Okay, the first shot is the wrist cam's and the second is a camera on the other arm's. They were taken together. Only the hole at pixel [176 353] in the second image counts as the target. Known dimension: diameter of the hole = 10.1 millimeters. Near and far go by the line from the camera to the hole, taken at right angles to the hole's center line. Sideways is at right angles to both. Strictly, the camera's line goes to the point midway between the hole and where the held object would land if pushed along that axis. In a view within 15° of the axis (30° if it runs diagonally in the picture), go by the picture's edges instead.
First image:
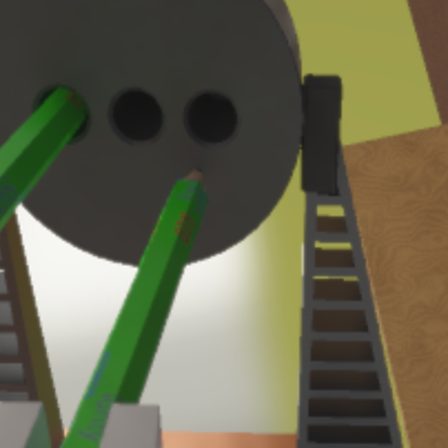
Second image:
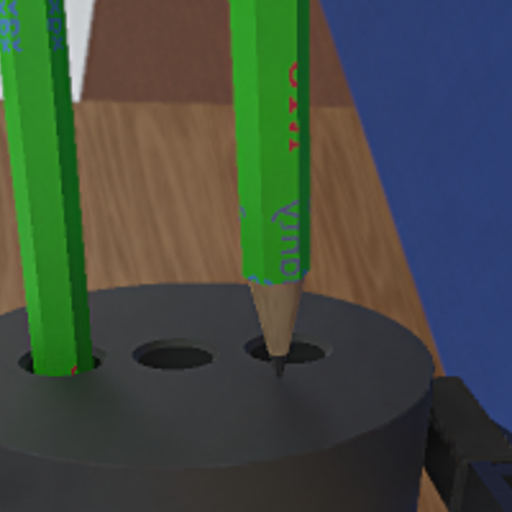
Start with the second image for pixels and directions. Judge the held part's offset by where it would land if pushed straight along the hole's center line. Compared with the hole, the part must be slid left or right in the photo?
Left

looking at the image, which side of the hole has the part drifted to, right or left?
right

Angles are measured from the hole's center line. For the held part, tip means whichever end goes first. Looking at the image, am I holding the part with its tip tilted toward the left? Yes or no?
No

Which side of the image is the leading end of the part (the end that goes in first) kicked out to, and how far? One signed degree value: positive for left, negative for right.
-3°

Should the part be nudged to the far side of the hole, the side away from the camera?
Yes

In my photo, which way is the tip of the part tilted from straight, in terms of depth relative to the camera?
Away from the camera
